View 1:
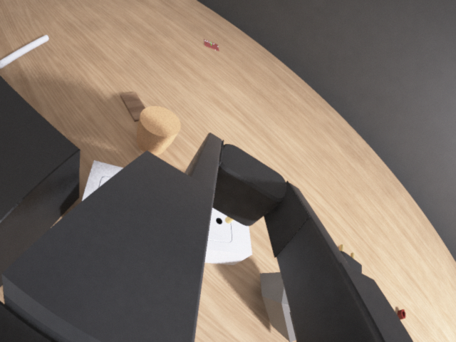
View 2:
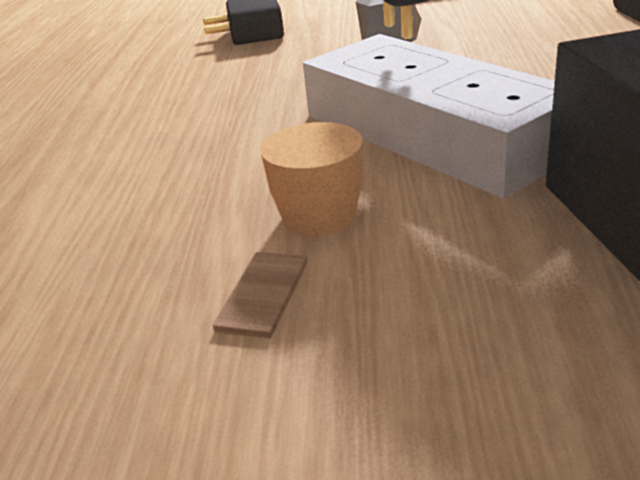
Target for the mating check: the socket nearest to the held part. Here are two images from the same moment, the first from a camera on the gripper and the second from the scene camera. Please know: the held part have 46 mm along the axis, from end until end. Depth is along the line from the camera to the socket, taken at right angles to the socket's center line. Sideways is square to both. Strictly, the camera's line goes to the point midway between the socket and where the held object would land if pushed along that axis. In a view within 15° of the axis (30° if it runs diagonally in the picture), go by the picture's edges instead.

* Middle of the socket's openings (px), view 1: [206, 218]
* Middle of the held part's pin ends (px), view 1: [214, 213]
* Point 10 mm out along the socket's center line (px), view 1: [212, 211]
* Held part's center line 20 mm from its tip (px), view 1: [229, 197]
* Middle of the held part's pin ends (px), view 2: [398, 31]
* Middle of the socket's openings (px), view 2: [394, 62]
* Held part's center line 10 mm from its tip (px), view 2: [397, 6]
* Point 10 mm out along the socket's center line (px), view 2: [393, 38]
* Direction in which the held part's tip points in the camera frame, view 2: [0.10, 0.83, 0.55]
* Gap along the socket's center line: 12.5 mm
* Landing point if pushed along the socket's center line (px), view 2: [399, 60]
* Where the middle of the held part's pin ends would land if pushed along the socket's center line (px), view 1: [205, 221]
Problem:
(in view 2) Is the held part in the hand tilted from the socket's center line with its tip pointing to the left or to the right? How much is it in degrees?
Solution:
0°
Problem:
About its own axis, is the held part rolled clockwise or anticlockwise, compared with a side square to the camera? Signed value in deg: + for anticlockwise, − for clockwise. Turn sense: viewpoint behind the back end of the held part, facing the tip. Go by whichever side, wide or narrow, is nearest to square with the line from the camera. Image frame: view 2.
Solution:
22
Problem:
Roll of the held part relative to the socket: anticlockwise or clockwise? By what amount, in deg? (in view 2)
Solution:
21° clockwise
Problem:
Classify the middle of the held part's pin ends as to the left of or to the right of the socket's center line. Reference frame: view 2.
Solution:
Right
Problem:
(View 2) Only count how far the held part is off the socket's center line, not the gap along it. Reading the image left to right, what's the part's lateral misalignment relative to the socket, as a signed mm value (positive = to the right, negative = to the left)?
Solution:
+1.9 mm
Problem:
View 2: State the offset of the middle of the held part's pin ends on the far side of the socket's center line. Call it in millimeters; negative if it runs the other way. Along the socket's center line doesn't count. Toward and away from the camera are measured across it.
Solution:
1.5
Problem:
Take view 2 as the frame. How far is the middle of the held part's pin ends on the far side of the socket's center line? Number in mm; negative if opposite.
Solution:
1.5
